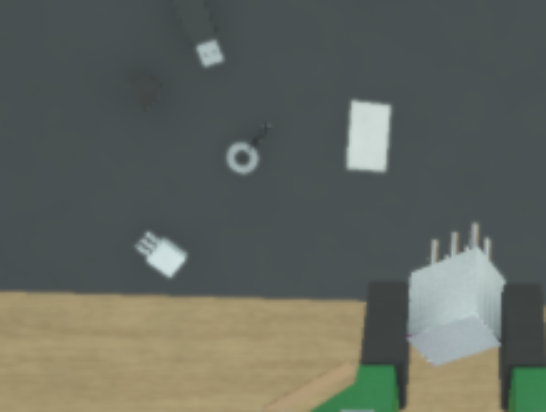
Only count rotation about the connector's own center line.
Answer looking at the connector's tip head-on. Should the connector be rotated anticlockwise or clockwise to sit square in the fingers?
anticlockwise

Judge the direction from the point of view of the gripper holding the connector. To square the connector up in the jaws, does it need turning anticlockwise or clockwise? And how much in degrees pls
clockwise, 32 deg

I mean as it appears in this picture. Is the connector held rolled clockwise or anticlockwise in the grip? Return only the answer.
anticlockwise

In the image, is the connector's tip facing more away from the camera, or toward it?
away
